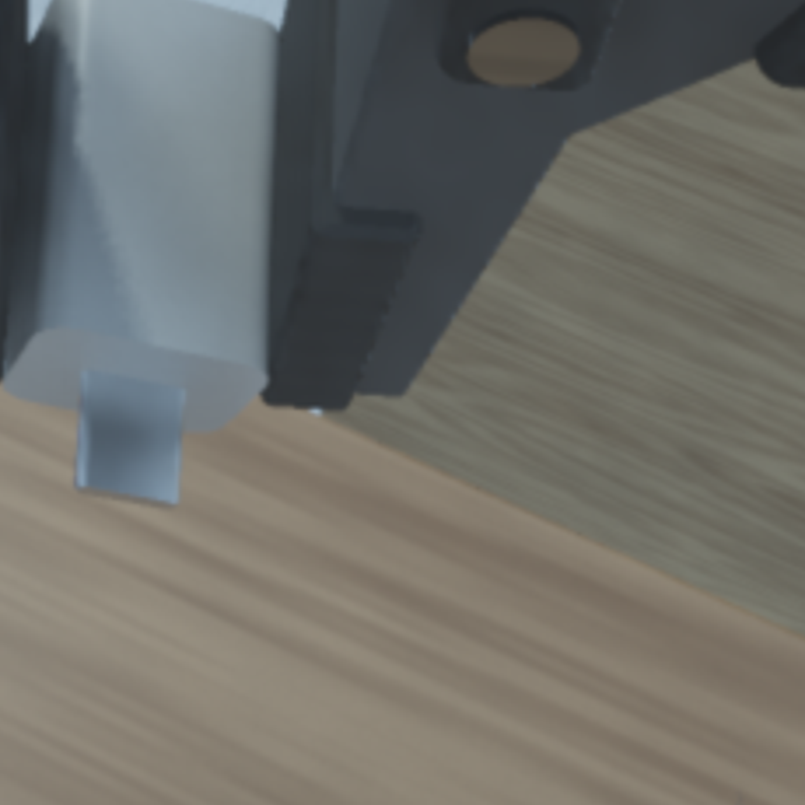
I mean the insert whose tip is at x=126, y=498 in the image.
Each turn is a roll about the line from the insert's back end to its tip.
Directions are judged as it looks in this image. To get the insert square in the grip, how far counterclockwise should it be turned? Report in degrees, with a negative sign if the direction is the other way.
16
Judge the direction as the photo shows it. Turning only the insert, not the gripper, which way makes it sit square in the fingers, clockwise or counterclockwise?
counterclockwise
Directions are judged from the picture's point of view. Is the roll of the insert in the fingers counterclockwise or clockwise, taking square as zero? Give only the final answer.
clockwise
